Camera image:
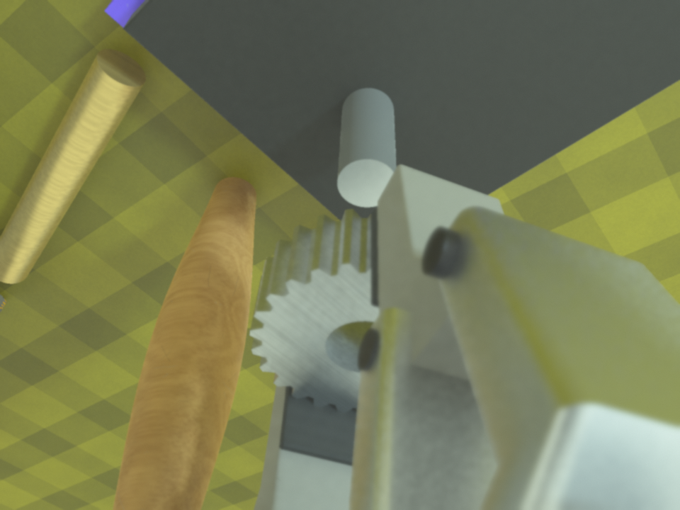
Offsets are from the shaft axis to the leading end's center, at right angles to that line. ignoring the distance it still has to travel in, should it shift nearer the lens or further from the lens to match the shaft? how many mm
nearer the lens, 1 mm
